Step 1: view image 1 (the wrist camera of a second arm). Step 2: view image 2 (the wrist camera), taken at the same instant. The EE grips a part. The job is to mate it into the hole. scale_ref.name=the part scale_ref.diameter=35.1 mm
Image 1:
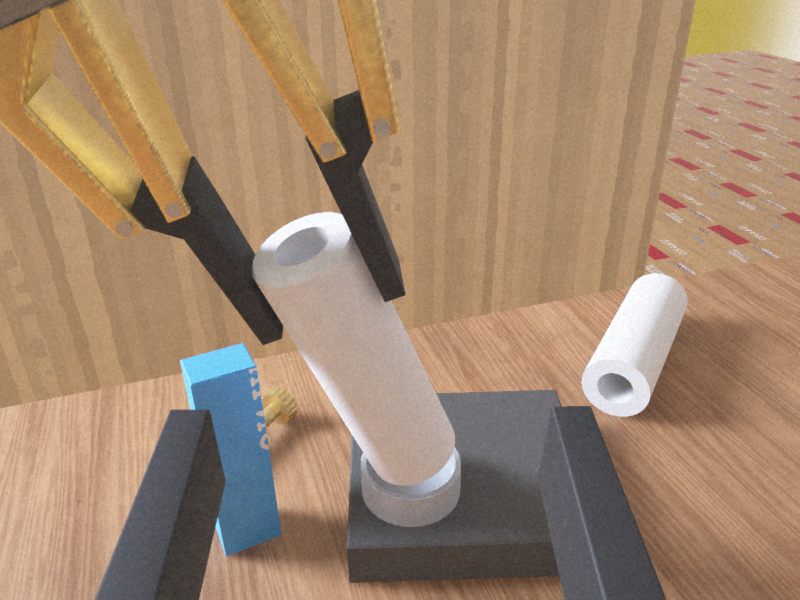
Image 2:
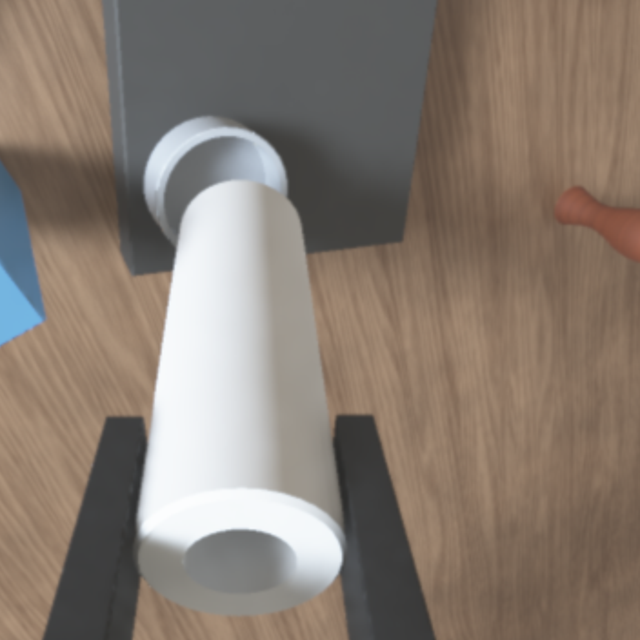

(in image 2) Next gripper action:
Tilt the part's tail end 19 deg to the right and 8 deg toward the top of the picture, pivoting on its tip. Move the part 7 mm toward the top of the picture. Then slide it straight in.
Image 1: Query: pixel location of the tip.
[412, 447]
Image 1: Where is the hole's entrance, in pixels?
[410, 461]
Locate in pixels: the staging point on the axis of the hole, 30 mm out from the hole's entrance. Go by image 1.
[410, 405]
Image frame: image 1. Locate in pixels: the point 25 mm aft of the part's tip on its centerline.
[391, 408]
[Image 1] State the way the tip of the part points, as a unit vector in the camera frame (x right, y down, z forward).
[0.34, 0.72, 0.60]
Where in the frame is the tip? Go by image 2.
[241, 235]
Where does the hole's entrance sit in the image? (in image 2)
[223, 197]
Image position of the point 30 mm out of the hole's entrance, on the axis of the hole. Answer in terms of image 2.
[259, 232]
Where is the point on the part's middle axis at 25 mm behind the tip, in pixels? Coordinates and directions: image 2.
[240, 284]
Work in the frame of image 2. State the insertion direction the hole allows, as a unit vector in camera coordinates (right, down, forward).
[-0.35, -0.45, 0.82]
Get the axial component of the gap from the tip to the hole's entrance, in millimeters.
14
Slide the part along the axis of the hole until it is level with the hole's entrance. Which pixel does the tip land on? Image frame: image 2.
[225, 218]
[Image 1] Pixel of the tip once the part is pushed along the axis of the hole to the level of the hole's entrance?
[412, 473]
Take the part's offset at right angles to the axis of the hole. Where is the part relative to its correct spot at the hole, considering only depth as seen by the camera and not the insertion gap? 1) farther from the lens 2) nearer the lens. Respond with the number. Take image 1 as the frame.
2
